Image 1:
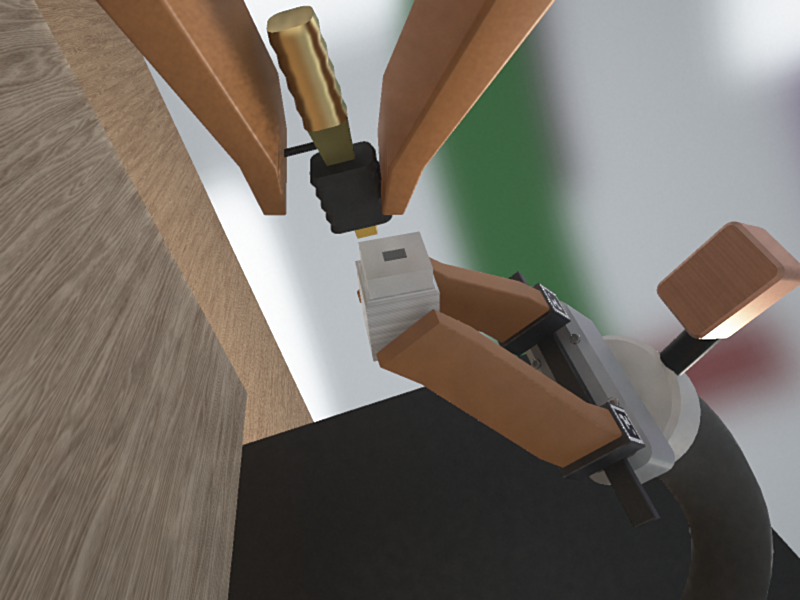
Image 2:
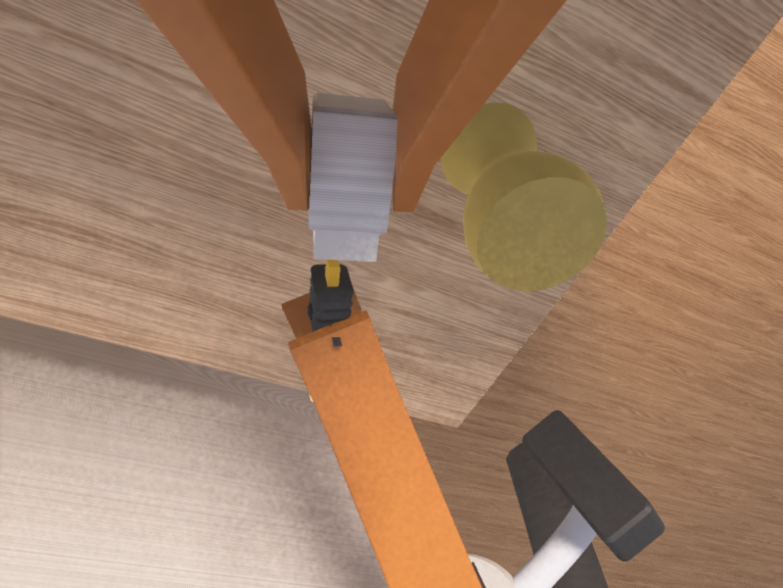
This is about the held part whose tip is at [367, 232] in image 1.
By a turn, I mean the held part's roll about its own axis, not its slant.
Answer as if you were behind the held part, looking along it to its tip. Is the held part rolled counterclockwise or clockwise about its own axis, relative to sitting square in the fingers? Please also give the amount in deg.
0 degrees

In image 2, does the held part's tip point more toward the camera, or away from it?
Toward
